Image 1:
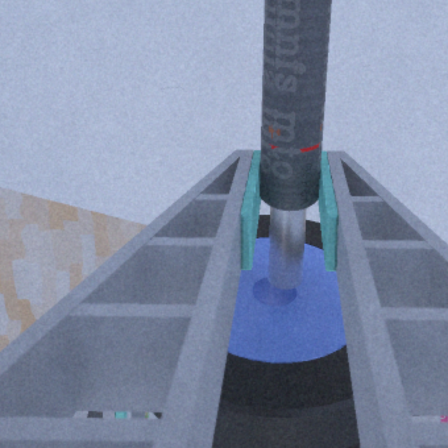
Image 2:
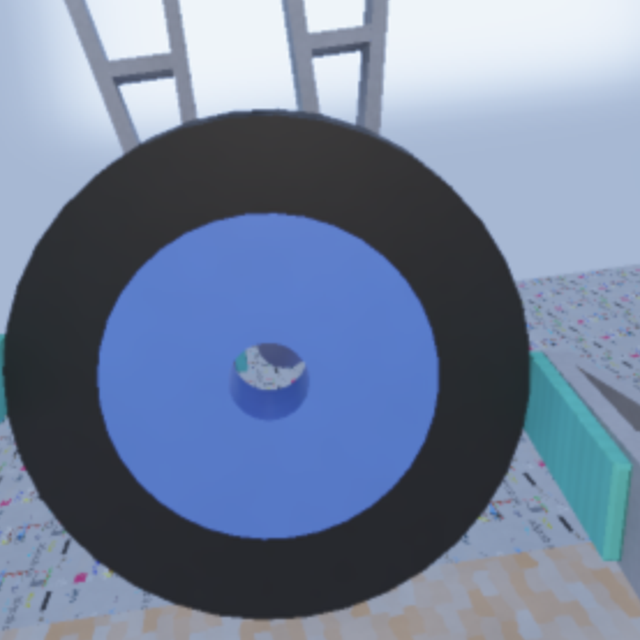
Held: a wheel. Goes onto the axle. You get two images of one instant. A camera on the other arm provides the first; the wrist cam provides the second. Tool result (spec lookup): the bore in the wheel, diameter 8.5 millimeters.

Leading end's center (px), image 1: (274, 291)
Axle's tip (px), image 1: (285, 278)
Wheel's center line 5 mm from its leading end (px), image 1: (272, 312)
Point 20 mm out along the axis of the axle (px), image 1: (281, 361)
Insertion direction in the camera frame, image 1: [0.04, -0.93, -0.37]
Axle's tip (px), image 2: (284, 341)
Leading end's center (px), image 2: (269, 354)
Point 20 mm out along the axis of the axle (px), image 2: (295, 400)
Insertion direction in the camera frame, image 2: [-0.08, -0.23, 0.97]
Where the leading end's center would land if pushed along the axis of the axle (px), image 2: (268, 345)
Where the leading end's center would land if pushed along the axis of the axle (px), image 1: (275, 277)

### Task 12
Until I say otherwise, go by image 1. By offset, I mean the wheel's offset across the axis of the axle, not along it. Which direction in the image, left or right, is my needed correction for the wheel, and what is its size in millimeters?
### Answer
Right, 1.9 mm

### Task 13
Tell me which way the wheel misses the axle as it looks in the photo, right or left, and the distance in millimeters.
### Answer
Left, 1.9 millimeters

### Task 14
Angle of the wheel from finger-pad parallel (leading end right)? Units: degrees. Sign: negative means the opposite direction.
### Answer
0.0

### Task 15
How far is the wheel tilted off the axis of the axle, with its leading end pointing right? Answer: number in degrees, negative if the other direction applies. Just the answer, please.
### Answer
2.8

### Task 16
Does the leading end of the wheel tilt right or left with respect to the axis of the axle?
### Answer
Right

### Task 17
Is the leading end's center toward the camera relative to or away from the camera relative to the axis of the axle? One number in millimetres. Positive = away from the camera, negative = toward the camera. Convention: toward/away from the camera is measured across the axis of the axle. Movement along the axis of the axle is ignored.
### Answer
0.2

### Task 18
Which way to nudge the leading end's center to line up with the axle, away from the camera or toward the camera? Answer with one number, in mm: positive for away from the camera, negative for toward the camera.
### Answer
-0.2
